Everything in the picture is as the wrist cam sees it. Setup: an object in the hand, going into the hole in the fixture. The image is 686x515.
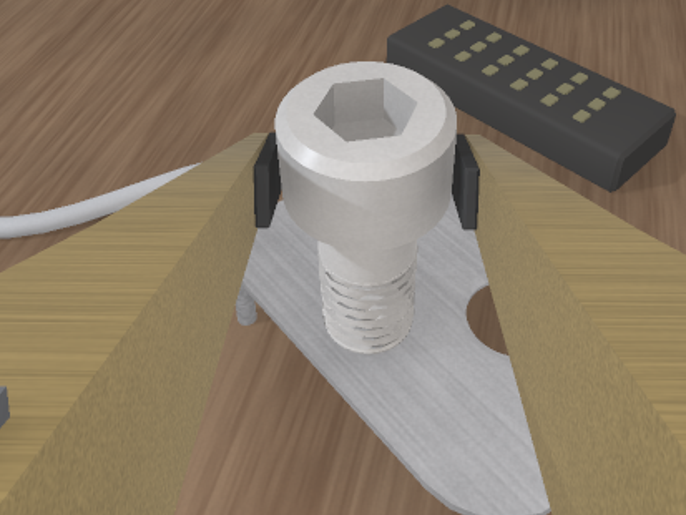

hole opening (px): (515, 313)
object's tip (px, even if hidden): (368, 317)
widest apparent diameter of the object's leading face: 84 px
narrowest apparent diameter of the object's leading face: 69 px
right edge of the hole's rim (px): (565, 319)
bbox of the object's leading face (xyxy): [326, 283, 410, 353]
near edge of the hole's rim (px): (514, 353)
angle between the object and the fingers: 63.6 deg
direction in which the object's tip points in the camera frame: [0.01, 0.76, 0.65]
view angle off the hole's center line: 40.0 deg
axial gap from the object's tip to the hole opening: 1 mm
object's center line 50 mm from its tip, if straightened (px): (370, 137)
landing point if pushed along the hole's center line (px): (368, 321)

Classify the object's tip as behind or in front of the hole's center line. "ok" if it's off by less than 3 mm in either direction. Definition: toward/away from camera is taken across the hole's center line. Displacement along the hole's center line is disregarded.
in front

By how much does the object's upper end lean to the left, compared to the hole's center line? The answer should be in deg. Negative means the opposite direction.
0.5

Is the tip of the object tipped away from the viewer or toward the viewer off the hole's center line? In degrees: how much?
away, 2.6 deg
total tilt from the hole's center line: 2.6 deg
